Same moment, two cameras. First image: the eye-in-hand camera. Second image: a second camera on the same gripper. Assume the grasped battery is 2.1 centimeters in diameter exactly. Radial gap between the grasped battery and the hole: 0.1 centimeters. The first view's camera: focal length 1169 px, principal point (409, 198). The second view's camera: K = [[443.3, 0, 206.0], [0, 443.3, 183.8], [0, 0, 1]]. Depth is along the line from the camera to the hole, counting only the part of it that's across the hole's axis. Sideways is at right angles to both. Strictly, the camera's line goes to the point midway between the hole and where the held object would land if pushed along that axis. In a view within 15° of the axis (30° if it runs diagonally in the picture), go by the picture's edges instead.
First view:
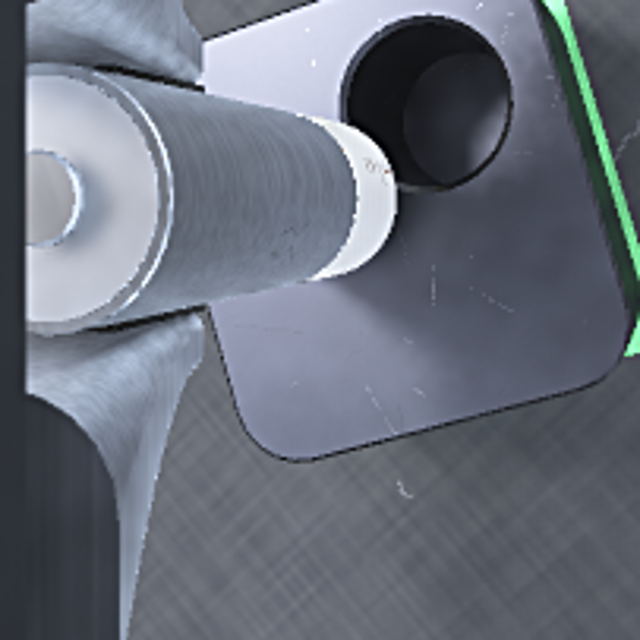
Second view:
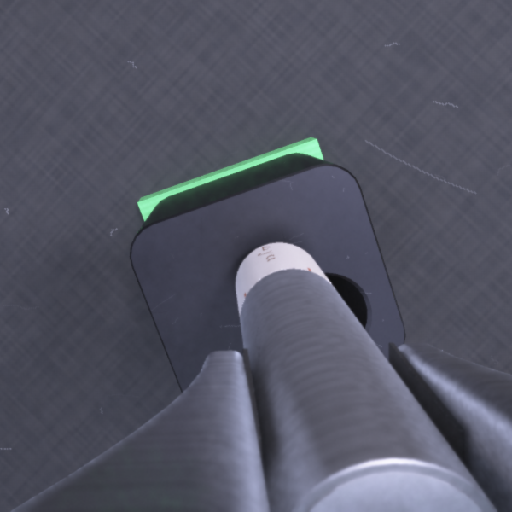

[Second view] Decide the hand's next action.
Shift the grasped battery 7 mm to the right and 17 mm away from the viewer. Then slide it straight in.
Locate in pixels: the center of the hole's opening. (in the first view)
(424, 104)
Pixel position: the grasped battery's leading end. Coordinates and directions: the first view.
(321, 198)
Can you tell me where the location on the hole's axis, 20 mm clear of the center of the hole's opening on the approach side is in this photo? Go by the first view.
(388, 91)
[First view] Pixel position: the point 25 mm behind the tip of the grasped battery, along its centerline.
(254, 198)
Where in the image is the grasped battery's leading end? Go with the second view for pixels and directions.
(278, 283)
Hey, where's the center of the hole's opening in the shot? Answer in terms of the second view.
(325, 317)
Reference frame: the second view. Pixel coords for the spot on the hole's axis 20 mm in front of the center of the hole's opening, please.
(347, 357)
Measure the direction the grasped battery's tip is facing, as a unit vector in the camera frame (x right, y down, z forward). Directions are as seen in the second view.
[0.02, -0.14, 0.99]
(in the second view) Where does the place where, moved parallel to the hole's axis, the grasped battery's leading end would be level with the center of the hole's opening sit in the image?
(274, 274)
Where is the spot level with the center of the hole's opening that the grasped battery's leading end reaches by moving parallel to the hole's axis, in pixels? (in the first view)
(336, 198)
